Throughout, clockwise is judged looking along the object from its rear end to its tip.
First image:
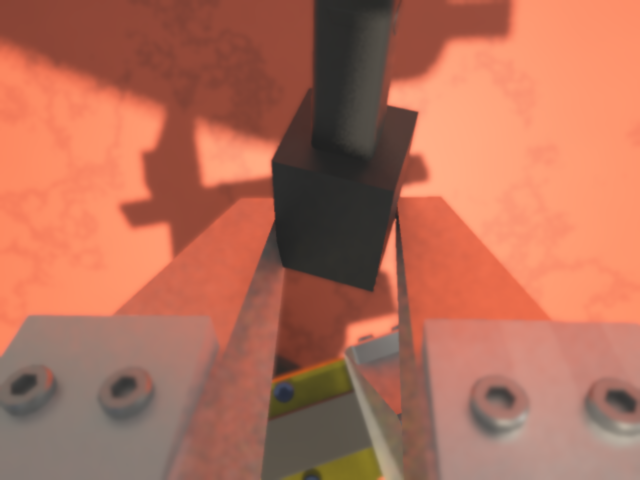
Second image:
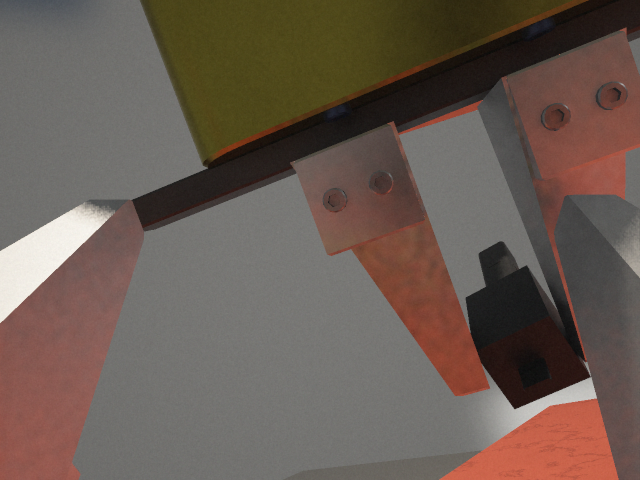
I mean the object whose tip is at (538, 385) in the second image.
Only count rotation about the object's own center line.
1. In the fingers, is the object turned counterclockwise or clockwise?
Clockwise

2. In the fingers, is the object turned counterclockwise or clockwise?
Clockwise
